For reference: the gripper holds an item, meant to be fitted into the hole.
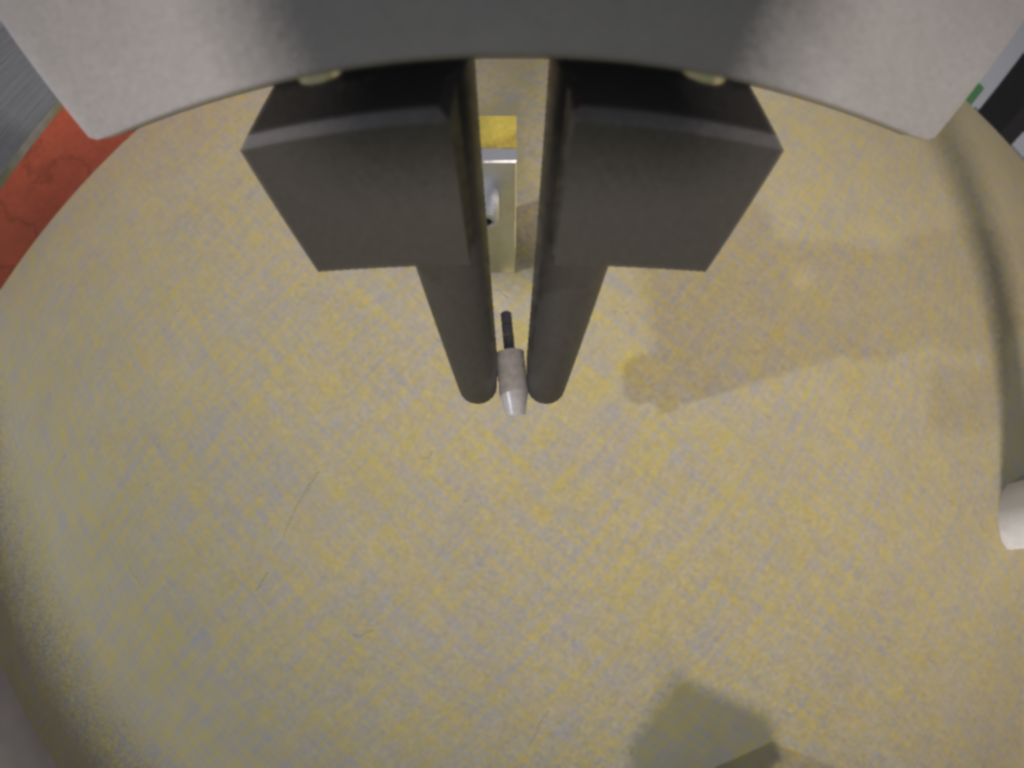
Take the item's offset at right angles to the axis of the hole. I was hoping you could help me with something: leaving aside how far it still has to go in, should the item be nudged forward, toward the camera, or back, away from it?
back
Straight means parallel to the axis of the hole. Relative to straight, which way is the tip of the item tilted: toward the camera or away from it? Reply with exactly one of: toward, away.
toward
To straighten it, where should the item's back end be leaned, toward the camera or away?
It should be leaned toward the camera.
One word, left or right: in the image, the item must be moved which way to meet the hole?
left
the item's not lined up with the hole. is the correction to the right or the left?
to the left
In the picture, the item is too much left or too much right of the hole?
Too much right
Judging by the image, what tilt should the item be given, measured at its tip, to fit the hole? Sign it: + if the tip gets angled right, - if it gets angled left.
6°
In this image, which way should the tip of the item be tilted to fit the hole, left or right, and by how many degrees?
Right, 6 degrees
